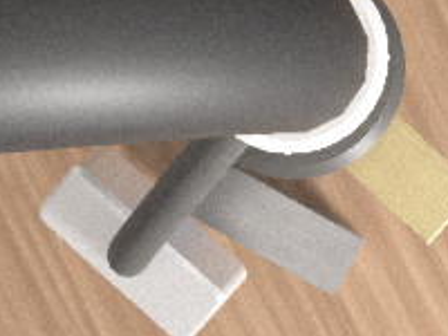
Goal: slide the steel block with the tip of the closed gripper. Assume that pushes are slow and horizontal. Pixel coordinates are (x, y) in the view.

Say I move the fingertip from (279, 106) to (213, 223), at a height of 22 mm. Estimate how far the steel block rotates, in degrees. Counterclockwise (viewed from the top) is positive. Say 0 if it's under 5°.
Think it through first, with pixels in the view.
In the view, it goes mostly down.
The center of mass is at (272, 223).
The push's line passes left of the center of mass.
Pushing down, left of the center of mass, turns it counterclockwise.
Answer: 38
